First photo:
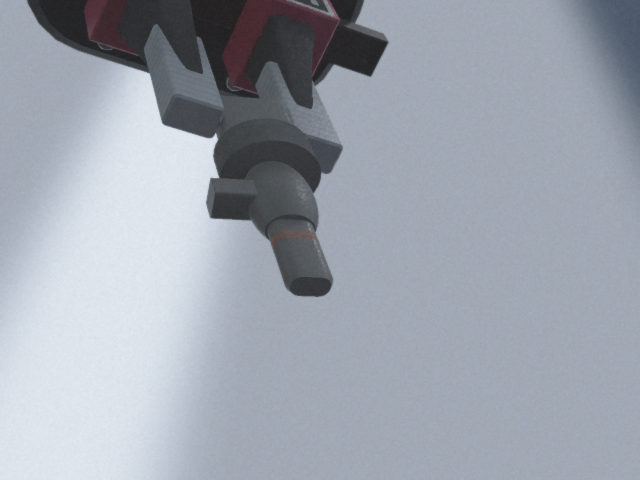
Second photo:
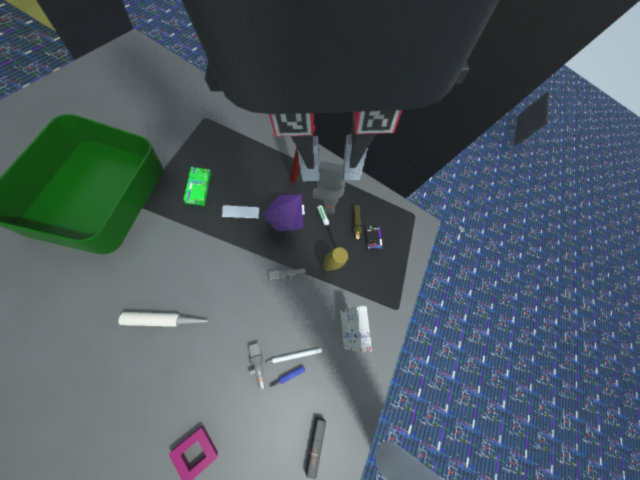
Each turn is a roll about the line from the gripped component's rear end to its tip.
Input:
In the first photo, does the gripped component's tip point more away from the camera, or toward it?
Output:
toward

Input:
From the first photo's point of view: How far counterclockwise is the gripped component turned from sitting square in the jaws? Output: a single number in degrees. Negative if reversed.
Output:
14
